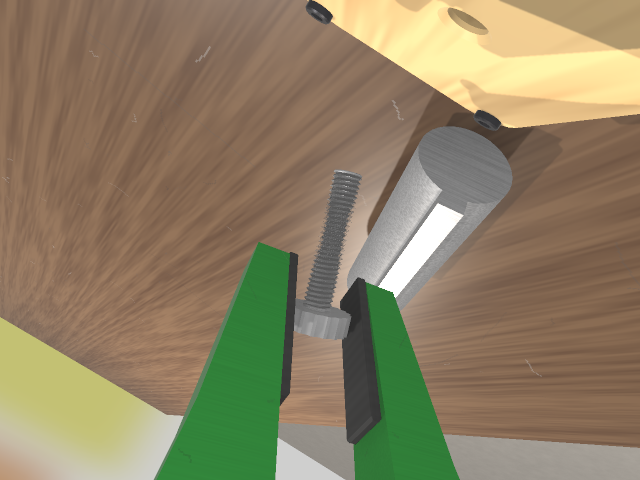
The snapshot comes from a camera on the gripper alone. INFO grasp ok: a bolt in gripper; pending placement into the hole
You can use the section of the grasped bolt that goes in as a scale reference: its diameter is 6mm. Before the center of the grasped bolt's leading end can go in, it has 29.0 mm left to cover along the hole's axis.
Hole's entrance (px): [464, 26]
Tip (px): [348, 172]
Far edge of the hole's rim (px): [459, 33]
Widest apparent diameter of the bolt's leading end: 29 px
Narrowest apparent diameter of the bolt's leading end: 4 px
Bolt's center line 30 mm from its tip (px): [313, 318]
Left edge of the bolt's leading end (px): [334, 169]
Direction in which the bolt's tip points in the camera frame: [0.23, -0.97, -0.02]
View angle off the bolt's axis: 82°
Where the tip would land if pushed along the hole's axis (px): [429, 39]
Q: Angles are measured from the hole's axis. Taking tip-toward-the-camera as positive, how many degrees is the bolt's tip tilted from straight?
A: -9 degrees
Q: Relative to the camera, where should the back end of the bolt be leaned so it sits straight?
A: Away from the camera
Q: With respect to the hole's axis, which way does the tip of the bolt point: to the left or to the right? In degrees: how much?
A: Left, 18°
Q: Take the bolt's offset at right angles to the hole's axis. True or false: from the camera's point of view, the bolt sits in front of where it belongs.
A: False
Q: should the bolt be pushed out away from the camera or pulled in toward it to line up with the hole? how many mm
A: pulled in toward the camera, 14.2 mm
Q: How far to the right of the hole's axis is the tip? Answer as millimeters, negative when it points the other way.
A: -3.9
